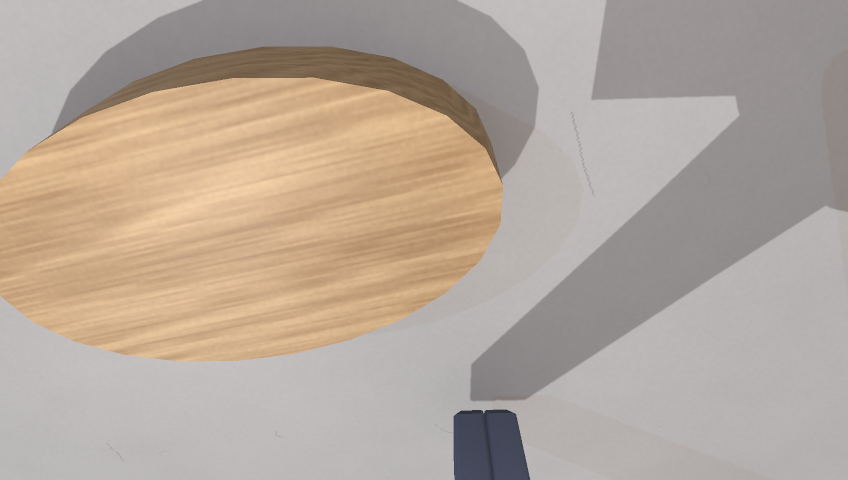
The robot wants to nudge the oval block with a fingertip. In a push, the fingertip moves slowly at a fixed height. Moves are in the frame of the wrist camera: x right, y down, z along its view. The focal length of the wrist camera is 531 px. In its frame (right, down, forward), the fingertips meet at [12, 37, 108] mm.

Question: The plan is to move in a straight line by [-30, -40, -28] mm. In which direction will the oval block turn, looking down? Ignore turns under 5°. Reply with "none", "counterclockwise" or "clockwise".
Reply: counterclockwise
